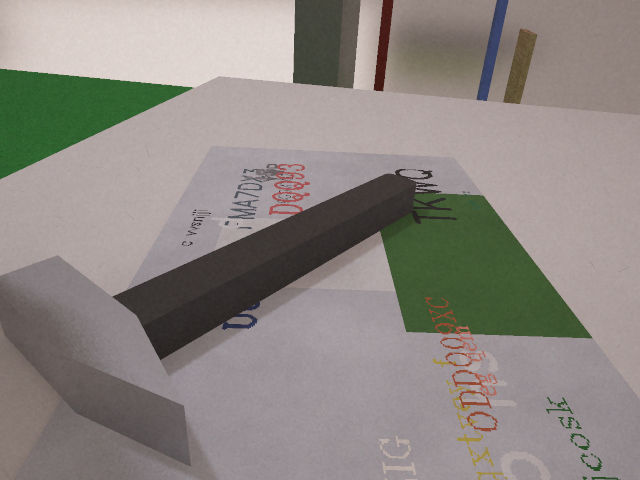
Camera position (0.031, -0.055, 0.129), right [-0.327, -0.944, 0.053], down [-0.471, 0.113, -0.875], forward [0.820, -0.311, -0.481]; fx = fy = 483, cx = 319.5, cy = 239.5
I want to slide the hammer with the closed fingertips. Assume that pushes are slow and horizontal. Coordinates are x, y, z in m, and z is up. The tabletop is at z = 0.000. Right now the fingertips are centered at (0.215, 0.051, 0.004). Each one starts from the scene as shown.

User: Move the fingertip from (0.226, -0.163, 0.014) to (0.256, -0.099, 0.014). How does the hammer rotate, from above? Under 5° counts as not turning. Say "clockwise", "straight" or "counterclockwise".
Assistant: counterclockwise

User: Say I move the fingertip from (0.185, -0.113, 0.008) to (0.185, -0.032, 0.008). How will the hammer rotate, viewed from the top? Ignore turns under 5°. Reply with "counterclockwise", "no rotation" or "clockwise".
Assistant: counterclockwise

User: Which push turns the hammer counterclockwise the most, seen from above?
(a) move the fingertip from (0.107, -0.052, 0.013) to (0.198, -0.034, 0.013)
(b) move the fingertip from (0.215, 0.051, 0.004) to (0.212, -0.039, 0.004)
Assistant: (a)

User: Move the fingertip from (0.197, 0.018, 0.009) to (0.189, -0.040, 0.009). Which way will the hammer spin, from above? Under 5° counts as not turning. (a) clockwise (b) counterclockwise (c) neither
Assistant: a

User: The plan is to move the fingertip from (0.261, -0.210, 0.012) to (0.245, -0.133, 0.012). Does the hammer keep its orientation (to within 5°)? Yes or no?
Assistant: No

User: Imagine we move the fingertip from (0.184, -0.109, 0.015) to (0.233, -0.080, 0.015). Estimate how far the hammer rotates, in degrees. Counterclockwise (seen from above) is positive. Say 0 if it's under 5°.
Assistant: 30

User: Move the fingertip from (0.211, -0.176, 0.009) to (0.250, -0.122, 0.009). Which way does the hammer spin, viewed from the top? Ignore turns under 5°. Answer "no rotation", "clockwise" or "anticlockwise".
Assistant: anticlockwise
